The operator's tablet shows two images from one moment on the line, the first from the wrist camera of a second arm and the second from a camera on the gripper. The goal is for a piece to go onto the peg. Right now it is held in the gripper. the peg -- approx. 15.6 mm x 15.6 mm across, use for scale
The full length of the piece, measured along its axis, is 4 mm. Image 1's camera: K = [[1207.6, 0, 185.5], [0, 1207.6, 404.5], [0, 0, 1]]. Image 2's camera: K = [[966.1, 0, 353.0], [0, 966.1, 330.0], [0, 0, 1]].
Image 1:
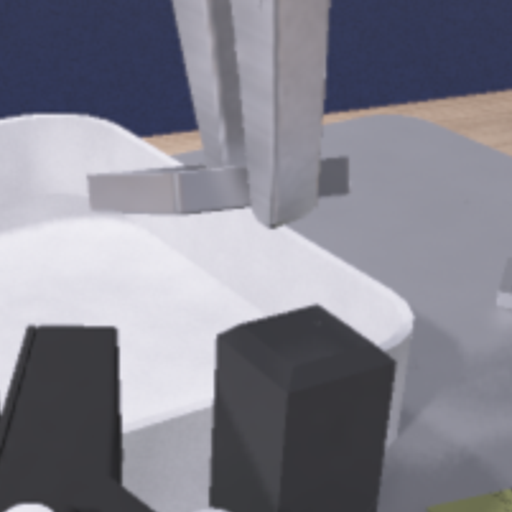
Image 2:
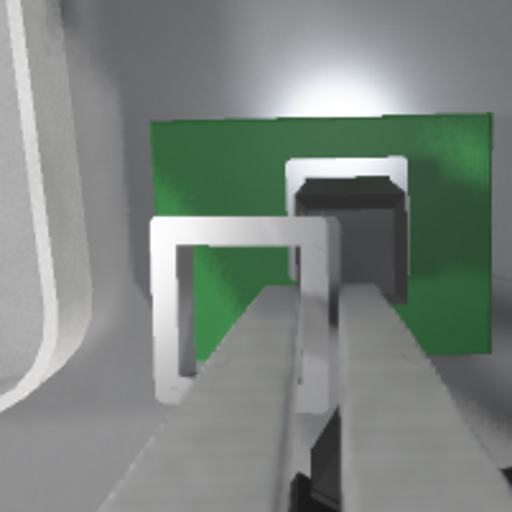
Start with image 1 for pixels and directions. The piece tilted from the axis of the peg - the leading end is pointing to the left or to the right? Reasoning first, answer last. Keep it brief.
Leading end at [216, 203]
10 mm back along its center line: [210, 118]
If it were straight, that would be at [219, 122]
The difference has a component of 10.9 px to the left
At about 8.57 px/mm, that's 10.9 / 8.57 = 1.3 mm
Its back end leans asin(1.3 / 10) = 7° that way, so its leading end points to the right
Final answer: Right

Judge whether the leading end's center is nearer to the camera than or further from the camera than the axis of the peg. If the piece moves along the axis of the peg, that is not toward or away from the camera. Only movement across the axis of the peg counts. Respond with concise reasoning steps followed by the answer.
Leading end at [216, 203], peg at [306, 333]
Gap along the axis ≈ 12.8 mm
Pushed straight on, it lands at [212, 300]
Its miss has a component of 27.8 px further from the camera
Scale that way ≈ 3.79 px/mm
Offset = 27.8 / 3.79 = 7.3 mm
Final answer: Further

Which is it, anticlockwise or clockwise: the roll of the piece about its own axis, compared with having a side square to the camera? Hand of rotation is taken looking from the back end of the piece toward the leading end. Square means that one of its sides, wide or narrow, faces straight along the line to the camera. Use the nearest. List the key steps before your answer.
Across its leading end, its midline runs from [128, 214] to [297, 194]
Square to the camera, that would run from [119, 211] to [314, 196]
So it's rolled about 30° anticlockwise
Final answer: Anticlockwise

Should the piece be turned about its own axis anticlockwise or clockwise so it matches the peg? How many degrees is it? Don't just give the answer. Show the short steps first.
Across its leading end, its midline runs from [128, 214] to [297, 194]
Matched to the peg, that would run from [129, 214] to [297, 194]
So it's rolled about 1° clockwise
Final answer: Anticlockwise, 1°

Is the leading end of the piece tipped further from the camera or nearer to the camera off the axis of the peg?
Nearer

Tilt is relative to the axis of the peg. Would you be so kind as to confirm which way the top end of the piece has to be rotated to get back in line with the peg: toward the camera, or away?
Toward
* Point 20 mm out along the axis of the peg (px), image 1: [320, 174]
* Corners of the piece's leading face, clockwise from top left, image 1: [87, 211], [247, 193], [354, 195], [177, 216]
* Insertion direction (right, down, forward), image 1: [-0.02, 0.85, 0.53]
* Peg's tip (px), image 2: [351, 252]
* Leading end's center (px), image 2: [253, 309]
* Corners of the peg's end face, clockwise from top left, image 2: [308, 210], [393, 208], [394, 292], [310, 294]
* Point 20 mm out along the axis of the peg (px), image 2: [353, 271]
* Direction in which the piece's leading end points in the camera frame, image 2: [0.32, -0.12, 0.94]
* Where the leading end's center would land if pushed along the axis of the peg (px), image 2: [261, 293]

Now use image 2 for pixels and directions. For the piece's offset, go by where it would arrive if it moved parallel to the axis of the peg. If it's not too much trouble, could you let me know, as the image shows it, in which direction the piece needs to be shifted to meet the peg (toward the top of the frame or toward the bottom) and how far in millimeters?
Toward the top of the frame, 5.8 mm

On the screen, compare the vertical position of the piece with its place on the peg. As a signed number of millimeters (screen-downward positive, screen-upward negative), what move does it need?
-5.8 mm

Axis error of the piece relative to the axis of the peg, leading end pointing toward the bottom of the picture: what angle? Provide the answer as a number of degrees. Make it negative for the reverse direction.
4

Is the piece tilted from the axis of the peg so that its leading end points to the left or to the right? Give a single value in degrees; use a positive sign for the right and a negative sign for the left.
20

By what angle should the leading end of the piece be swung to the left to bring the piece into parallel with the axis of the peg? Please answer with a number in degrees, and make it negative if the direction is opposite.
20
